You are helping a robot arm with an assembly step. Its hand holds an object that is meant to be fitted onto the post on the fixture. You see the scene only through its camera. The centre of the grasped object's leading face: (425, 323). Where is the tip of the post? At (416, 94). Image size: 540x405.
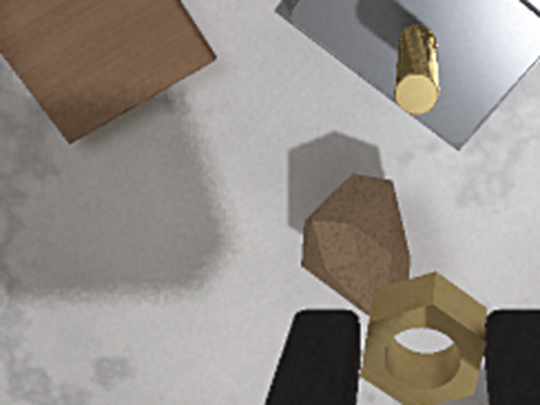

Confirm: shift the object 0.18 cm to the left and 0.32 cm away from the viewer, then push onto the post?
No. That move goes the wrong way. Tilt the object's tail end 3 deg to the right, pivoting on its leading end. Shift the object 0.18 cm to the left and 0.32 cm toward the viewer. Then push it straight on.
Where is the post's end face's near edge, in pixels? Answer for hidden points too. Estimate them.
(416, 73)
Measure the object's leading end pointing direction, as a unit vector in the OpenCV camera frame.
[0.06, -0.53, 0.85]
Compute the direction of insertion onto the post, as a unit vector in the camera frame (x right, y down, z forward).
[0.00, -0.51, 0.86]
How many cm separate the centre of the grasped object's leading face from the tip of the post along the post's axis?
8.53 cm
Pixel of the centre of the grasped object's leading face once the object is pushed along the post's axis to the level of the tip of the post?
(424, 108)
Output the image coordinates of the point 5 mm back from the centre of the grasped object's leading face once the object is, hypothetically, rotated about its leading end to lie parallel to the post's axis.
(425, 343)
